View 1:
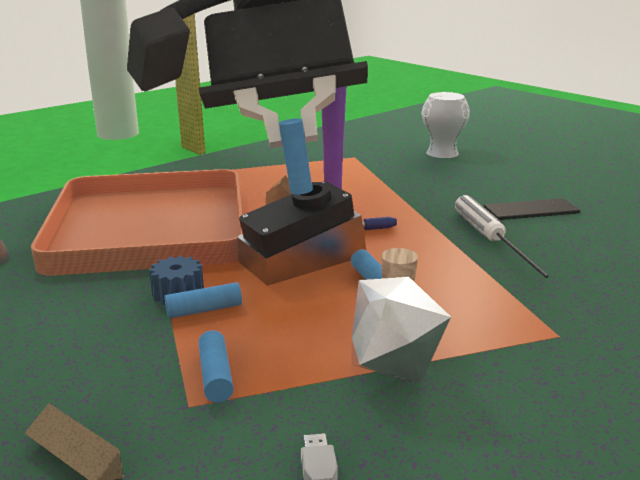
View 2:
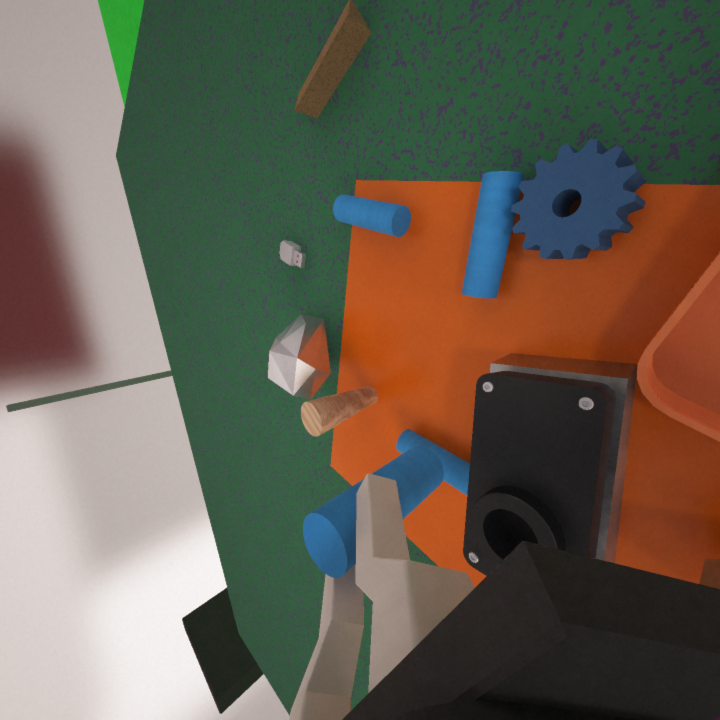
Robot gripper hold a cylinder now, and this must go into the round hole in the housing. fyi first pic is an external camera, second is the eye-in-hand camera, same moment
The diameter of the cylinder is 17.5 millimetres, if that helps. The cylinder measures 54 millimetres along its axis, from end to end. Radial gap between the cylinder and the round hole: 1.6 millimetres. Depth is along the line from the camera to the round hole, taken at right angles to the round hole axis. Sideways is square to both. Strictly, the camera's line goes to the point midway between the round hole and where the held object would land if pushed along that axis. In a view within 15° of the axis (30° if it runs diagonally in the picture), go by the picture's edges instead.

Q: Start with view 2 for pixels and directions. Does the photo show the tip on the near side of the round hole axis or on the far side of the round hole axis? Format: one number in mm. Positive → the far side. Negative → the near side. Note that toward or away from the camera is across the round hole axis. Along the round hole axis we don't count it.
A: 0.2

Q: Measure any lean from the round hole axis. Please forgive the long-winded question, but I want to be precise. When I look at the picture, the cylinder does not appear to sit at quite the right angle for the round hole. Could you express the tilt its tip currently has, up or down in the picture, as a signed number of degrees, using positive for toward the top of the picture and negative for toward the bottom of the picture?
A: +8°

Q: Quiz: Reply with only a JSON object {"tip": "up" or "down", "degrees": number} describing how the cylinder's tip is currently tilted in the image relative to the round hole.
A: {"tip": "up", "degrees": 8}

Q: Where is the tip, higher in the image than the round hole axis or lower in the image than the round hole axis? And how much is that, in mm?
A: 36.3 mm higher
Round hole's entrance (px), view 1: (310, 190)
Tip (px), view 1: (301, 190)
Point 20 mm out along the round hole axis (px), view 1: (306, 168)
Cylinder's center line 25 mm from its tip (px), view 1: (296, 159)
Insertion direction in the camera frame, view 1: [0.15, 0.85, 0.50]
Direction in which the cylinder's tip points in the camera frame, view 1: [0.14, 0.91, 0.38]
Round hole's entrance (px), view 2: (509, 537)
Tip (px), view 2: (423, 467)
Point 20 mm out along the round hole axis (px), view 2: (485, 562)
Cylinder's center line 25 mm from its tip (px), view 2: (387, 495)
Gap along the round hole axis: 18.3 mm
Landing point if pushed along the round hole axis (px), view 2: (448, 455)
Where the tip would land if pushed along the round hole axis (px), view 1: (305, 211)

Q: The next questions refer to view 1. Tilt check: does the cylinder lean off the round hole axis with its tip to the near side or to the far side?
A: Near side

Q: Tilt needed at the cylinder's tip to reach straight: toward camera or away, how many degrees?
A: Away, 8°
